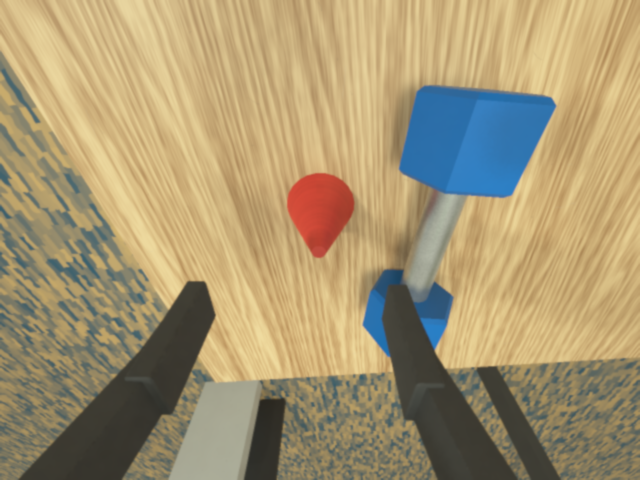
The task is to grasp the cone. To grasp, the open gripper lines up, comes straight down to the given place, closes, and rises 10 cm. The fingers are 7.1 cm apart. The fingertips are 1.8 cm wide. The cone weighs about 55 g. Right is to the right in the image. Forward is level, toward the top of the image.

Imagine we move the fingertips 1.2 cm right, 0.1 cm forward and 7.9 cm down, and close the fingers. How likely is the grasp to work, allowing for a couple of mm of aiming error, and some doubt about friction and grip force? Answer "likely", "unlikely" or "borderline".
borderline

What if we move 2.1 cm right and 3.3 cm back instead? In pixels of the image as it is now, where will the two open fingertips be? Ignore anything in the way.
[270, 349] and [418, 352]

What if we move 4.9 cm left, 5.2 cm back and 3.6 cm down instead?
[174, 315] and [285, 317]

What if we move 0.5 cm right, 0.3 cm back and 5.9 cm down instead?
[256, 231] and [374, 233]

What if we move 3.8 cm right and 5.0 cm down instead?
[309, 235] and [434, 237]

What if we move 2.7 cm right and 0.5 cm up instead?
[274, 309] and [454, 312]

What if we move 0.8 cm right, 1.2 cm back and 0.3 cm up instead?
[234, 323] and [400, 326]

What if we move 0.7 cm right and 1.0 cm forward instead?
[224, 281] and [406, 284]

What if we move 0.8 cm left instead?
[192, 298] and [364, 301]
